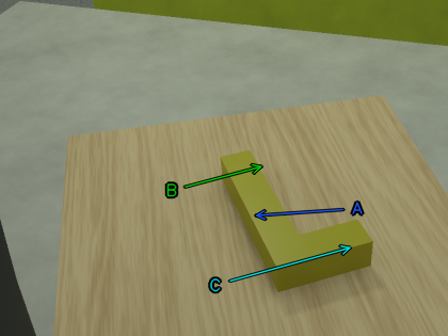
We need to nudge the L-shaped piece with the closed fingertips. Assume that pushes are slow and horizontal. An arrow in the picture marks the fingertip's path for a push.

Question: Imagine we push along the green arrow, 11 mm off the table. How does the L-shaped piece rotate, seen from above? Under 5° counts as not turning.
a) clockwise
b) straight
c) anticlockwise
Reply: a
